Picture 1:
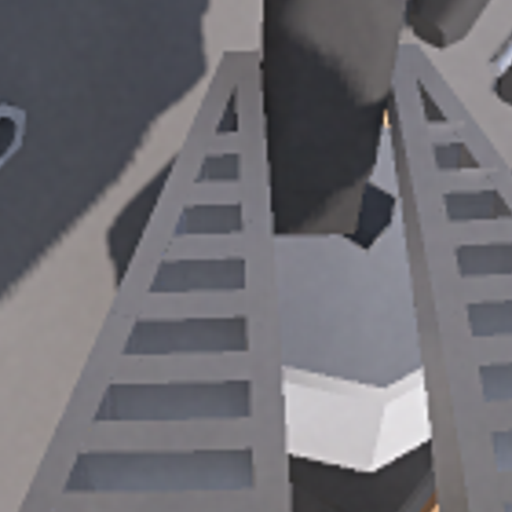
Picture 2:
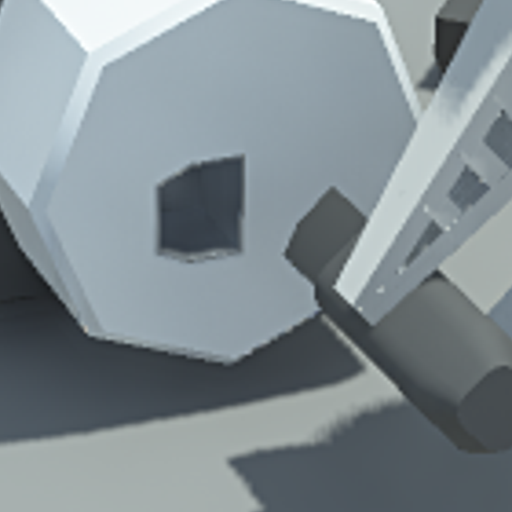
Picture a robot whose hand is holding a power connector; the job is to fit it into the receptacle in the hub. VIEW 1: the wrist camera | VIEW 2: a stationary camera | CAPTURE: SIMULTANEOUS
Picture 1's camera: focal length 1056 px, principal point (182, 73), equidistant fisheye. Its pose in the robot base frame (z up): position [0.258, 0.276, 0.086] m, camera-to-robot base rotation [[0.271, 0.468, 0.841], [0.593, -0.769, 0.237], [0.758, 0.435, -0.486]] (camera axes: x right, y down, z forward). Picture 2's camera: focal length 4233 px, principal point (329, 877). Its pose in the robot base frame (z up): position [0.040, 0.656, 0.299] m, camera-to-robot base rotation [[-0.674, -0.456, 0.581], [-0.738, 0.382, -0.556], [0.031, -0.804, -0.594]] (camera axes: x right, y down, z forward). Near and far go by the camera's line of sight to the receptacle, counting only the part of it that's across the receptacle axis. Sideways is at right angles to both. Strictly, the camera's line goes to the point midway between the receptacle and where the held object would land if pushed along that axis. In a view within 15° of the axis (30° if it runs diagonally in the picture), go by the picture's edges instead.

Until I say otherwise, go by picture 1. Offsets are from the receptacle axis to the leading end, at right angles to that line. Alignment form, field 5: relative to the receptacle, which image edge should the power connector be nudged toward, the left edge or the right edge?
Right edge
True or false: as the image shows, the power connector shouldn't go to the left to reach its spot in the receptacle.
True
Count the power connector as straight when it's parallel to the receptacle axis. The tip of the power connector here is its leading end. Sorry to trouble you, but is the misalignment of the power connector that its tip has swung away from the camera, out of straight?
Yes
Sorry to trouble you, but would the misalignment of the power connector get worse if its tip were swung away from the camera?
Yes
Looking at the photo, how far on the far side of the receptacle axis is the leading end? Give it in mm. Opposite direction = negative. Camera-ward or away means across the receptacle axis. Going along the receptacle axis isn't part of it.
-11.1
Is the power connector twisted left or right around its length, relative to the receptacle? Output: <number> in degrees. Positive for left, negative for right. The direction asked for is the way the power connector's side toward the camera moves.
-41
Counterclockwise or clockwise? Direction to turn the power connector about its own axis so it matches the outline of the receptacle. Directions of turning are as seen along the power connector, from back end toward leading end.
clockwise
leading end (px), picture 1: (308, 205)
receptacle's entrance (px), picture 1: (353, 206)
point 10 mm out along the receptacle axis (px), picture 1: (356, 170)
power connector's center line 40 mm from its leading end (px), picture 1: (330, 20)
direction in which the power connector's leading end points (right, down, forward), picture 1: [0.02, 0.66, 0.75]
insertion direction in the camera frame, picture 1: [0.07, 0.69, 0.72]
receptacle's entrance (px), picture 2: (199, 211)
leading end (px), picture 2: (332, 244)
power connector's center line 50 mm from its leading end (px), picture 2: (494, 403)
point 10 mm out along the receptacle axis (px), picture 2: (228, 244)
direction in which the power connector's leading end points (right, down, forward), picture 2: [-0.40, -0.51, 0.76]
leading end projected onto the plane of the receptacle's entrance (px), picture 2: (289, 197)
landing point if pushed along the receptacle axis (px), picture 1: (305, 258)
